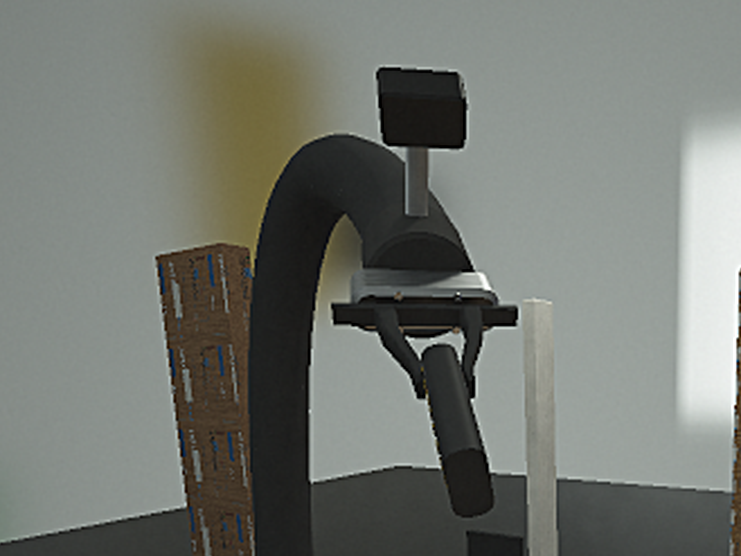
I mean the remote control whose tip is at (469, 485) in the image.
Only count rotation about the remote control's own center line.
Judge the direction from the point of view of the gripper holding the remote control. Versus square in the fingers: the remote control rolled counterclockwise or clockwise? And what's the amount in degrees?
Clockwise, 11 degrees
